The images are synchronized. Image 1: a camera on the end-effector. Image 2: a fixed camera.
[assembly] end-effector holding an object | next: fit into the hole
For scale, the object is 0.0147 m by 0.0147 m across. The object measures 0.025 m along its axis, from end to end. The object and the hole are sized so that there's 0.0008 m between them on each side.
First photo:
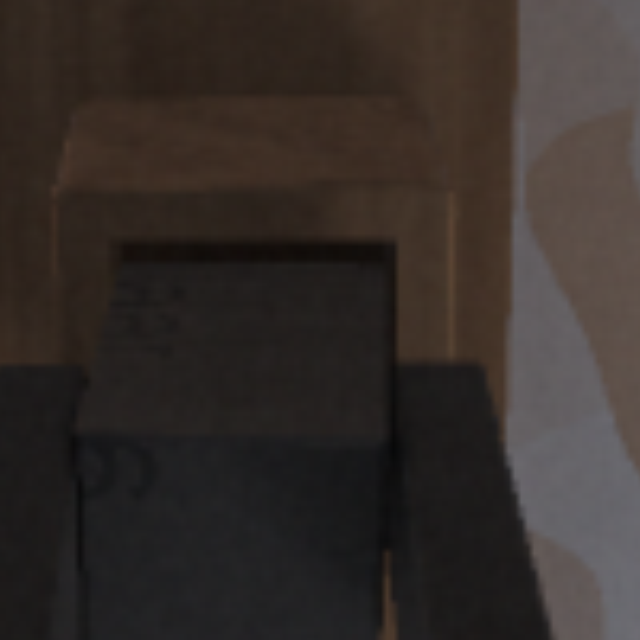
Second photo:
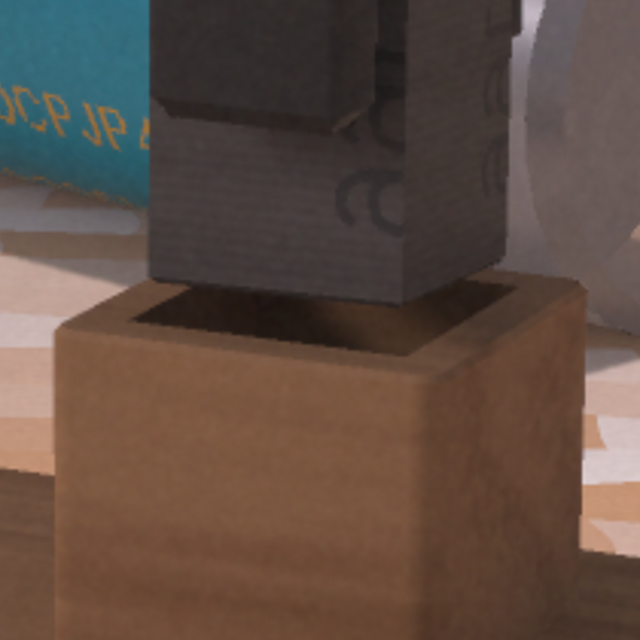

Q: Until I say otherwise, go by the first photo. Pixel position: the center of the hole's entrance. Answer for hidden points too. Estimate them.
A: (254, 374)
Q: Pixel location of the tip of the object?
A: (254, 382)
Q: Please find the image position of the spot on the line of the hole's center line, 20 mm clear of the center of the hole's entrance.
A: (257, 516)
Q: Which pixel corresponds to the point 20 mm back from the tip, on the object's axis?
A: (235, 535)
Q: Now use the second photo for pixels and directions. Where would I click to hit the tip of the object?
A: (330, 272)
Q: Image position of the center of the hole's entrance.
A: (328, 303)
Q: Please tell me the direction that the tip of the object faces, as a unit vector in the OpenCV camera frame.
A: [-0.05, 0.98, 0.20]
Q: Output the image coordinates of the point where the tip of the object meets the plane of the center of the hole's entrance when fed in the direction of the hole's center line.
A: (330, 303)
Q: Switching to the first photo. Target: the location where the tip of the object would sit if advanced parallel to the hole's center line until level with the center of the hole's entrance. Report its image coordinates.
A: (254, 371)
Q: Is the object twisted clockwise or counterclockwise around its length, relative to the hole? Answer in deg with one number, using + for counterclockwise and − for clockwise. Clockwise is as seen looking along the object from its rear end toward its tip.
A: 0
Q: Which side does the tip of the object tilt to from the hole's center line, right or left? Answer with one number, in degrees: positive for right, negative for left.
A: 3
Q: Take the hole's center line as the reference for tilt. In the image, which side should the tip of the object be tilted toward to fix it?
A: Left
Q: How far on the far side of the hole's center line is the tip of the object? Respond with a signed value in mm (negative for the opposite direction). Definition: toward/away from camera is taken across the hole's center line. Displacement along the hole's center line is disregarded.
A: 0
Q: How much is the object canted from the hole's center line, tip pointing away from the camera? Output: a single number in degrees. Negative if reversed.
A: -1
